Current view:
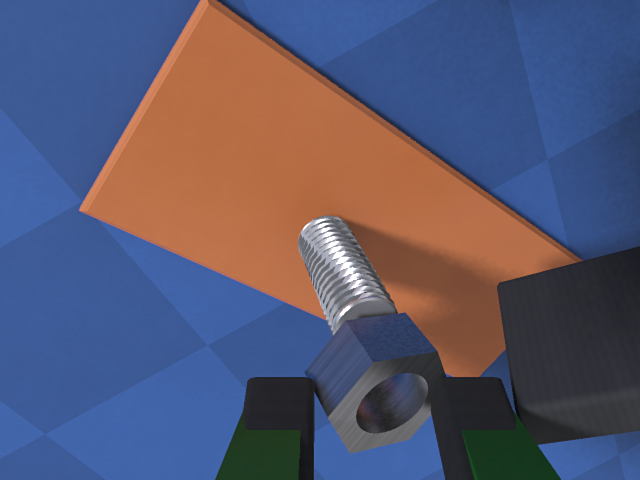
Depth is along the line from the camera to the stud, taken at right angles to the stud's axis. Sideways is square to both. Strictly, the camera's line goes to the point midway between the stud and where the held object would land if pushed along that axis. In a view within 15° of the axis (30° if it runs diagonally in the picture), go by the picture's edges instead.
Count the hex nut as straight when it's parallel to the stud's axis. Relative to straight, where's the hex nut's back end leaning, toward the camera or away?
It's leaning away from the camera.
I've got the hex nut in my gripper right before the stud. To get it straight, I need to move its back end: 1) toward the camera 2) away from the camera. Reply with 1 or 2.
1
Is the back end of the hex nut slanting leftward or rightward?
It slants rightward.
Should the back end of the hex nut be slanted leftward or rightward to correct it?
It should be slanted leftward.
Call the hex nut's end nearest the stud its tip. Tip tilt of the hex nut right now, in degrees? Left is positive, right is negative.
+7°
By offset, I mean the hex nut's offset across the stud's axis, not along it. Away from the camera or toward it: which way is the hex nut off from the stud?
away
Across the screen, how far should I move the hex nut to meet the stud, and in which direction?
2.4 mm to the right
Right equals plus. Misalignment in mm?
-2.4 mm
